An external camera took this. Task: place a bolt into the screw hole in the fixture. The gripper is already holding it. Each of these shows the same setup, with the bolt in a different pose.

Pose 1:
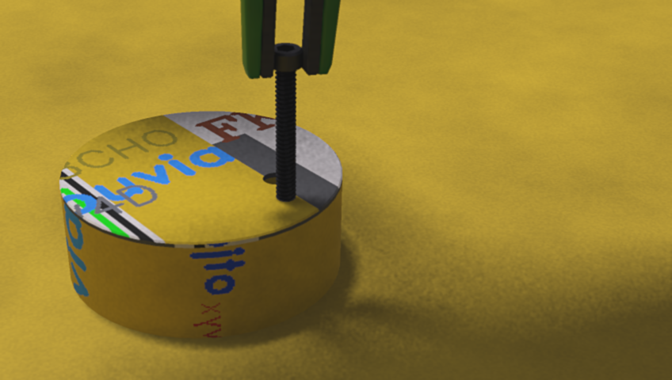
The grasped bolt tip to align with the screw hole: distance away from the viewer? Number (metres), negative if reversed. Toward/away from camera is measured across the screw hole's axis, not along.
0.008
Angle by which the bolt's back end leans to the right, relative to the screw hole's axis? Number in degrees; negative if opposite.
0
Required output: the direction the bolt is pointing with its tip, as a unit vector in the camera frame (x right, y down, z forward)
[-0.02, 0.87, 0.48]
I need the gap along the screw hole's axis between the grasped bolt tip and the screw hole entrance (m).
0.000

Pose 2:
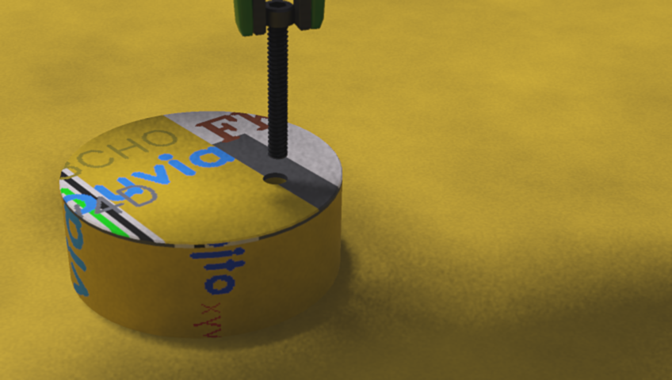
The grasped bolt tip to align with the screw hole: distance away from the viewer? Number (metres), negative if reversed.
0.002
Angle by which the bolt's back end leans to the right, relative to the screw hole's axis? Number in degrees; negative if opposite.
0
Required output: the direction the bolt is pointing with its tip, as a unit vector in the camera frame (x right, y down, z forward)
[-0.03, 0.87, 0.48]
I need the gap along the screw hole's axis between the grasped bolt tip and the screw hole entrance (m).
0.006

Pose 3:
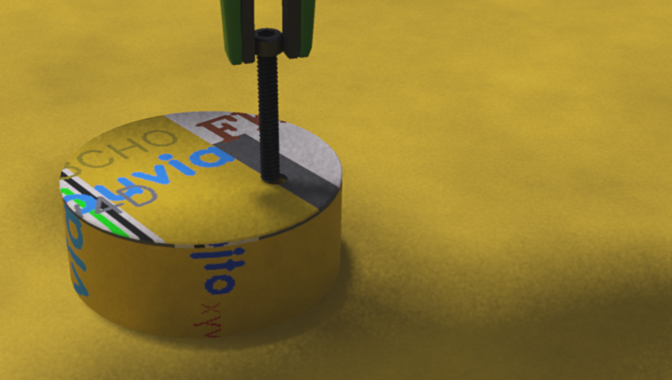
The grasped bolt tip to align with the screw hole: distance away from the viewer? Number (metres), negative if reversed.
0.001
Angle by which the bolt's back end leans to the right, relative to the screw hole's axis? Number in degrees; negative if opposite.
-1
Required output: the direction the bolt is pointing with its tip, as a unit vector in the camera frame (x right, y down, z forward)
[-0.01, 0.86, 0.52]
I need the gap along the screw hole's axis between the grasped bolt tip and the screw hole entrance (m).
0.001

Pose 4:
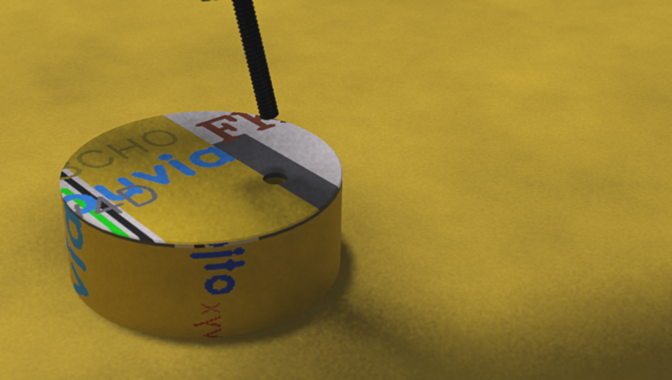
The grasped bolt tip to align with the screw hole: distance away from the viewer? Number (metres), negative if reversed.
-0.005
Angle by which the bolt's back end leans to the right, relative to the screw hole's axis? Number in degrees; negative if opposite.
-11
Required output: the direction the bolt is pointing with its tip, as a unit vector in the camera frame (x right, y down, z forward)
[0.17, 0.83, 0.52]
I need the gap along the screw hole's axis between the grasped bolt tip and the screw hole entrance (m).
0.012

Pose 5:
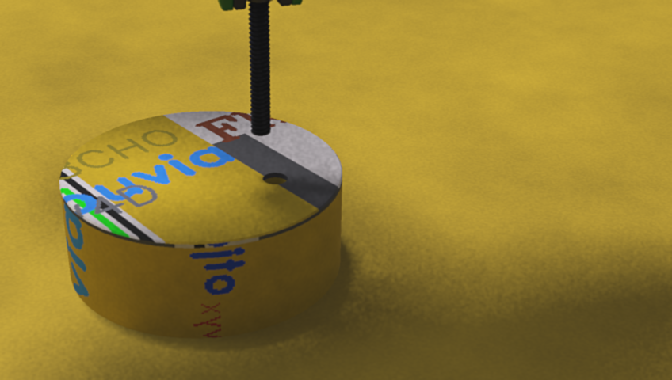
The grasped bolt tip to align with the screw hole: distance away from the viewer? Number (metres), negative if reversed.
-0.001
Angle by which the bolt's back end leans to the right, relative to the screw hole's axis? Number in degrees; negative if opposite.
0
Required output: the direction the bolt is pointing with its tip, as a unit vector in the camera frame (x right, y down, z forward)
[-0.02, 0.87, 0.48]
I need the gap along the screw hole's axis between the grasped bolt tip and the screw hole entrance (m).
0.010
